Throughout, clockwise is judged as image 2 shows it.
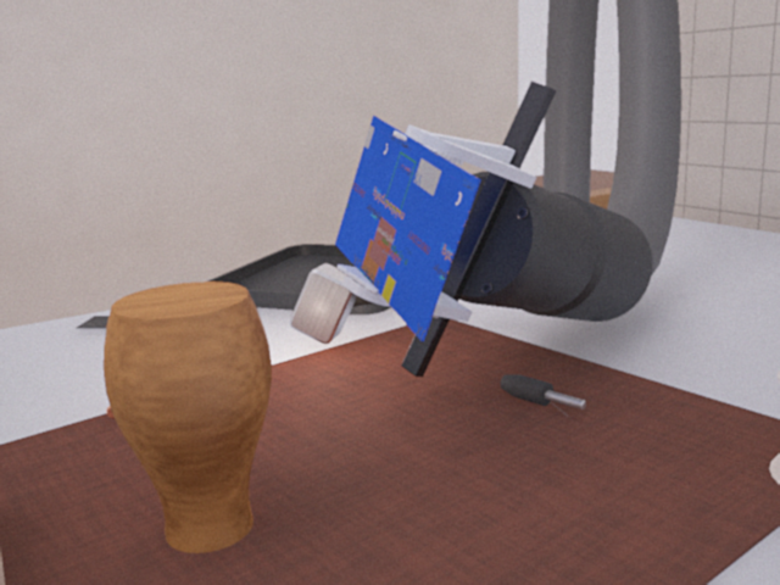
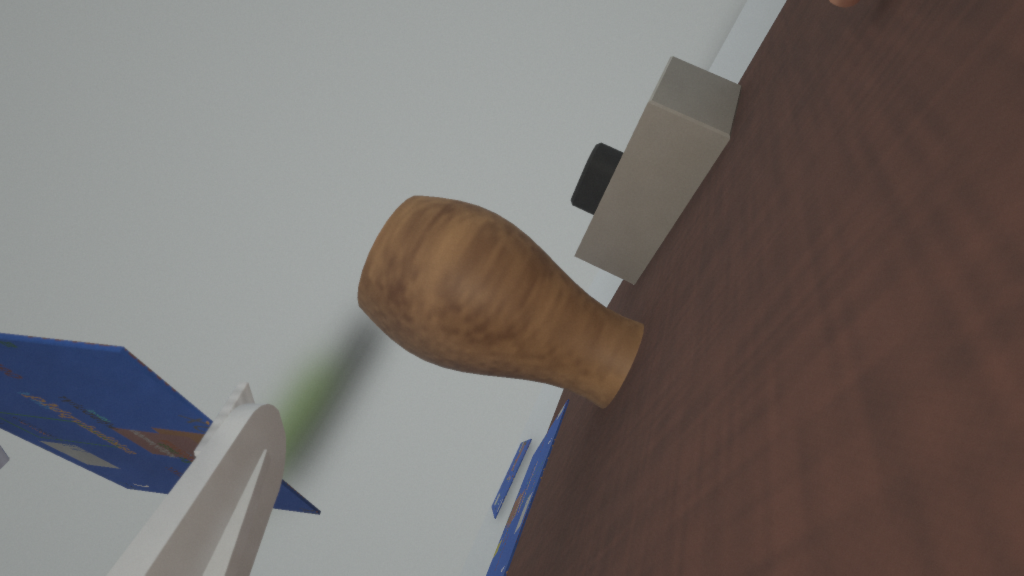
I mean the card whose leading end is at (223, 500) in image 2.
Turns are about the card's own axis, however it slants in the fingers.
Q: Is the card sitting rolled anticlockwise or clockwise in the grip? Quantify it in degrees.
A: clockwise, 7°
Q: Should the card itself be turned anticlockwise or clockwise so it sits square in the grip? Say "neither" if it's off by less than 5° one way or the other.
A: anticlockwise
